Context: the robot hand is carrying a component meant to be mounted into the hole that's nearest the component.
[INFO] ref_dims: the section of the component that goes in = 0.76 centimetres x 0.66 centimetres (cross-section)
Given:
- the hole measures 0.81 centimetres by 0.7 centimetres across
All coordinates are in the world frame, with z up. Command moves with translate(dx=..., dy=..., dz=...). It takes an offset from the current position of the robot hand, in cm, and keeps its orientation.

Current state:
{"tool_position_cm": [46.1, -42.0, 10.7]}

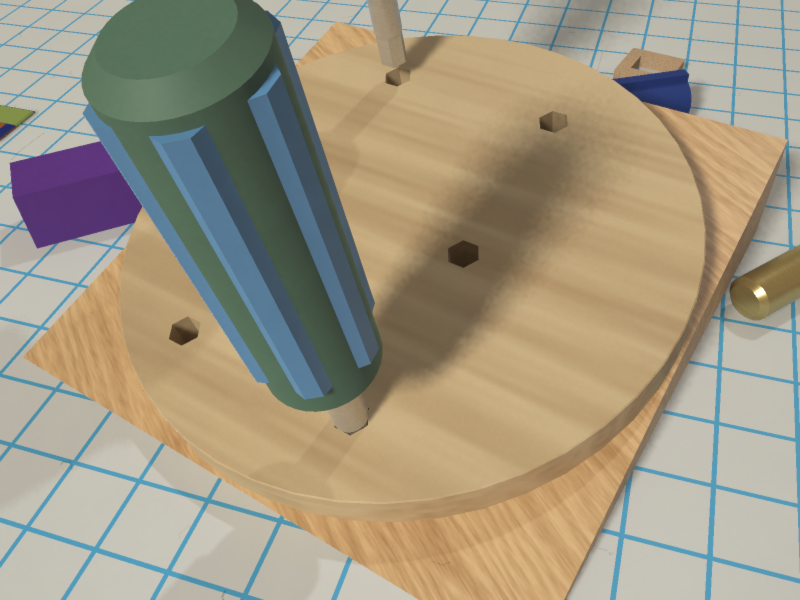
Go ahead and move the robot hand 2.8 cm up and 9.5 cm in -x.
translate(dx=-9.5, dy=0.0, dz=2.8)
